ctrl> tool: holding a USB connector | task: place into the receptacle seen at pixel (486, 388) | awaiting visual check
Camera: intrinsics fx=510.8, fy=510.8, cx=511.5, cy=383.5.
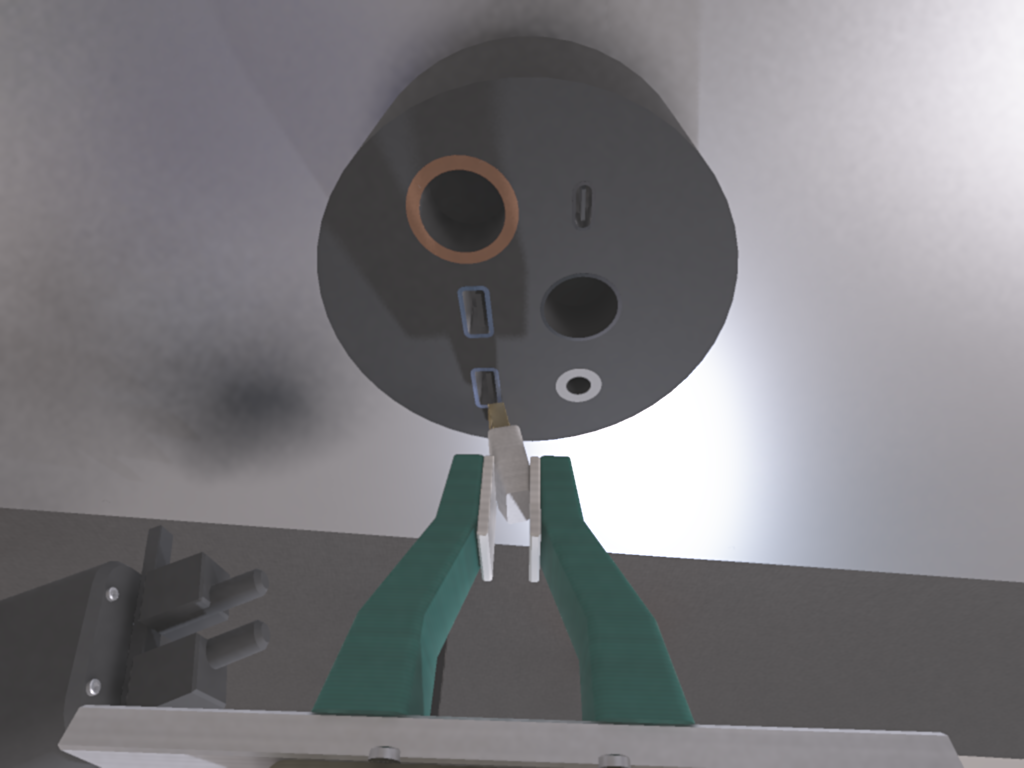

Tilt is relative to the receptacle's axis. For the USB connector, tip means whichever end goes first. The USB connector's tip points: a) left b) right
a
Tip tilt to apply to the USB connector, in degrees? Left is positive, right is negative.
-12.7°
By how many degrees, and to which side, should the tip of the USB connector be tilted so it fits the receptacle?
12.7° to the right
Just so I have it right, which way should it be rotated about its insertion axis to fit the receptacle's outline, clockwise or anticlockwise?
Anticlockwise
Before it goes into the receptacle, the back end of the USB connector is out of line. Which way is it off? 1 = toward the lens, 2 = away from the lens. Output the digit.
1
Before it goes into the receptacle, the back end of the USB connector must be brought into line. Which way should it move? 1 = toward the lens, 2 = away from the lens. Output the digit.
2
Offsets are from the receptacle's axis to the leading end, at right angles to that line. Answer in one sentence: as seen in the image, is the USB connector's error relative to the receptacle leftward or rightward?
Its error is rightward.
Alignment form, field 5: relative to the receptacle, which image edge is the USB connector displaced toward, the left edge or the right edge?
Right edge
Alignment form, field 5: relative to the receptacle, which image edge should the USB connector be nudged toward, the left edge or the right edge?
Left edge
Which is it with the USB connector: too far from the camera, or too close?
Too far from the camera, 9.7 mm.
